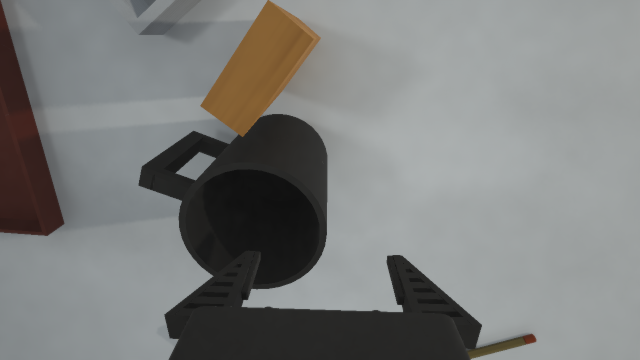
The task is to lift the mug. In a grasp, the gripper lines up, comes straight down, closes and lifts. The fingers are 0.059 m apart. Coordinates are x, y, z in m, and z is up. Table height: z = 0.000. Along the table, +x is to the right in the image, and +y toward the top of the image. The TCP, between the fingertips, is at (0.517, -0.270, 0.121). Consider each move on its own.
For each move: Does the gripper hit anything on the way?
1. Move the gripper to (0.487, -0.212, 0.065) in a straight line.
Yes
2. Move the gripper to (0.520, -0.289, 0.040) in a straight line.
Yes
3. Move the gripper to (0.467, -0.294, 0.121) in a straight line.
No
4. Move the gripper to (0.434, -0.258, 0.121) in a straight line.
No
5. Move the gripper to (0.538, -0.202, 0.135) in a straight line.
No
